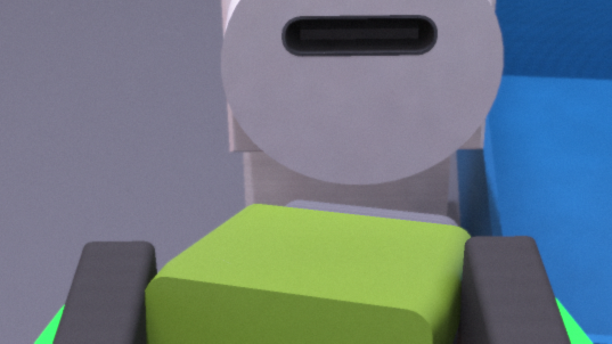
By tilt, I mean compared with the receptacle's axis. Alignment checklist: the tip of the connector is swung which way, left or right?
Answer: right
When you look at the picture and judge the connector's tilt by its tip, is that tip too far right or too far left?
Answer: The tip is too far right.
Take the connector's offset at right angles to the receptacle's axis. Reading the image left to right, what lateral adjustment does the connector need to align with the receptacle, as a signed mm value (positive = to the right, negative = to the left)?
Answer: +2.1 mm
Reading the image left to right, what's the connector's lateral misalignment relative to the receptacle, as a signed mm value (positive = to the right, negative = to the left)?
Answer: -2.1 mm
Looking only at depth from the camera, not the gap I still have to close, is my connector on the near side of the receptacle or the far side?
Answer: It's on the far side.
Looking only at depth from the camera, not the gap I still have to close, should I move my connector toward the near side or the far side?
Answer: Toward the near side.
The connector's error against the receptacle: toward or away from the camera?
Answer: Away
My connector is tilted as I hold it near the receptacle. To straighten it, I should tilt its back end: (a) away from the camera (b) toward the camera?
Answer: a
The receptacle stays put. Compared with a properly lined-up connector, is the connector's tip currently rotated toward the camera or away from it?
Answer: The tip is rotated 24° away from the camera.
